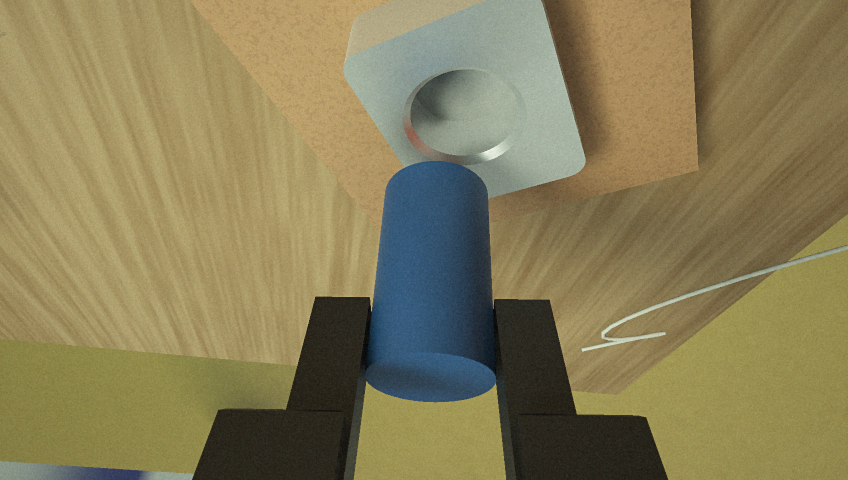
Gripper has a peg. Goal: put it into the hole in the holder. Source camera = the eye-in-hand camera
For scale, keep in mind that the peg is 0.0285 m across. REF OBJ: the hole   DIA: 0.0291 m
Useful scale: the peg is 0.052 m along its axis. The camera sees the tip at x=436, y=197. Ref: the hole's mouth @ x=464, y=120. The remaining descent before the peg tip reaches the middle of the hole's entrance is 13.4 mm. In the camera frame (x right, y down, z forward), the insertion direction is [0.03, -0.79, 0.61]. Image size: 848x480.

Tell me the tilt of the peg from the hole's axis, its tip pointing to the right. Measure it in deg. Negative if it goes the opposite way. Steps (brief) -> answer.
Tip at x=436, y=197
50 mm back along its center line: x=430, y=369
If it were straight, that would be at x=433, y=367
The difference has a component of 3.2 px to the left
At about 4.56 px/mm, that's 3.2 / 4.56 = 0.7 mm
Its rear end leans asin(0.7 / 50) = 1° that way, so its tip points to the right
Answer: 1

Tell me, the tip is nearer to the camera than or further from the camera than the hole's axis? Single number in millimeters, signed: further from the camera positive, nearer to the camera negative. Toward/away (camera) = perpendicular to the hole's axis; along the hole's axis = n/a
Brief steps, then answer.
Tip at x=436, y=197, hole at x=464, y=120
Gap along the axis ≈ 13.4 mm
Pushed straight in, it lands at x=436, y=163
Its miss has a component of 42.2 px further from the camera
Scale that way ≈ 2.7 px/mm
Offset = 42.2 / 2.7 = 15.6 mm
Answer: 15.6
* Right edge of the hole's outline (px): x=518, y=119
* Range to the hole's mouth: 14.3 cm
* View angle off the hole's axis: 40°
